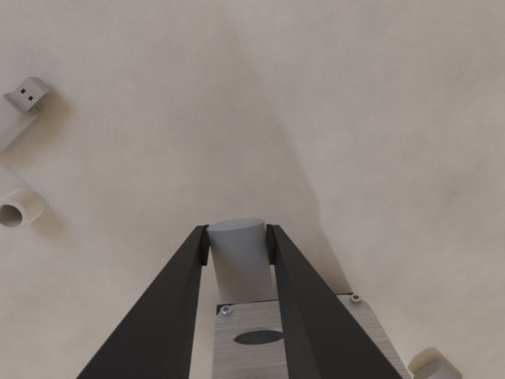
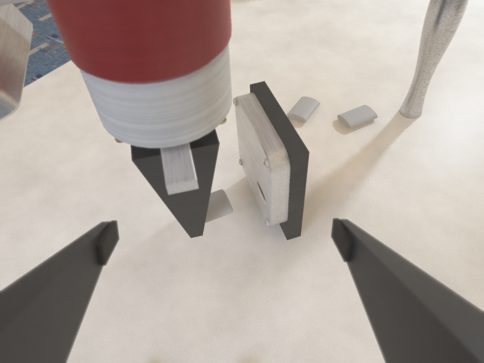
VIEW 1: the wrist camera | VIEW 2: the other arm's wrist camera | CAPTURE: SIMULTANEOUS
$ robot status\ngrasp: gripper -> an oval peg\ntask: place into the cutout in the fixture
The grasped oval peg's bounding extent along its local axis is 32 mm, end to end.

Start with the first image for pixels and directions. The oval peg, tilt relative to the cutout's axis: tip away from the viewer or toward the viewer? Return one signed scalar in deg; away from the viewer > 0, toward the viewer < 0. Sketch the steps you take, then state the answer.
If it were straight, the oval peg would be seen about 52° from end-on
It's seen about 54° from end-on
Its back end leans 54 - 52 = 2° away from the viewer, so its tip points toward the viewer
=> -2
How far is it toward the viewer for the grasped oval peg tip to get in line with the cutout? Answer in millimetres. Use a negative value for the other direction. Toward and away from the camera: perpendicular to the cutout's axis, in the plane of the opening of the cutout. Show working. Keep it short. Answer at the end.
The first image: tip at (247, 298), cutout at (259, 335)
The second image: tip at (228, 200), cutout at (260, 191)
Let g be the gap along the axis, d the offset away from the first image's camera, and s the offset to the right in the first image
s ≈ -3.7 mm
In the first image it looks 13.3 mm out along the axis: 0.73 g + 0.69 d + 0.01 s = 13.3
In the second image it looks 21.9 mm out along the axis: 0.98 g + 0.15 d + 0.12 s = 21.9
Solving: g = 23.7 mm, d = -5.7 mm
=> -5.7
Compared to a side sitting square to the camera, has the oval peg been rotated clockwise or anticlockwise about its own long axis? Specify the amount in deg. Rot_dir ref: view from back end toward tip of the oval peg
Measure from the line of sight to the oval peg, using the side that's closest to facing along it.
Clockwise, 4 degrees
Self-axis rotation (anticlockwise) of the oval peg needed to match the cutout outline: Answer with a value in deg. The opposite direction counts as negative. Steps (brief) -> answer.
Across its tip, its midline runs from (224, 301) to (270, 295)
Matched to the cutout, that would run from (224, 302) to (270, 295)
So it's rolled about 1° clockwise
=> 1
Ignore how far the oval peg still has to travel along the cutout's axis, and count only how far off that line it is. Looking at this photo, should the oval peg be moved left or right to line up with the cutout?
It should be moved right.
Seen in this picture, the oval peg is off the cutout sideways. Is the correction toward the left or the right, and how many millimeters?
Toward the right, 3.7 mm
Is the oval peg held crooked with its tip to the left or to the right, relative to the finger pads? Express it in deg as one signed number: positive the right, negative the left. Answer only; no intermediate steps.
8
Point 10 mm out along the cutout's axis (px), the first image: (258, 316)
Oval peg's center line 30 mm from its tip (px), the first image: (236, 228)
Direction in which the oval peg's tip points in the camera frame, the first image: [0.13, 0.94, 0.33]
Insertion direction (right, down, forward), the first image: [0.06, 0.94, 0.35]
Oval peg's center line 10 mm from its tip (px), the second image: (214, 205)
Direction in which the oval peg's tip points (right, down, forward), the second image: [0.93, -0.33, 0.18]
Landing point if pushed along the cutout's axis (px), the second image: (262, 190)
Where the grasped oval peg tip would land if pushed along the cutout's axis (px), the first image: (251, 346)
